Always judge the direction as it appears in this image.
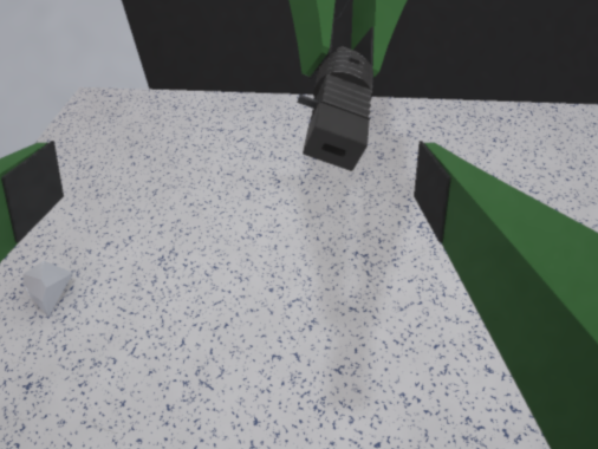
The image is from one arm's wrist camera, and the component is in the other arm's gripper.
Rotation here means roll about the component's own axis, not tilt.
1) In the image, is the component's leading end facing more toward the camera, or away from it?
toward
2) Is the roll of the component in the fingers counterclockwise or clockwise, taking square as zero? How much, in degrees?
9° counterclockwise
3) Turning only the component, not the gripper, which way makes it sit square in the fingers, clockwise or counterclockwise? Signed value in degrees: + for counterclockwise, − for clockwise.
-9
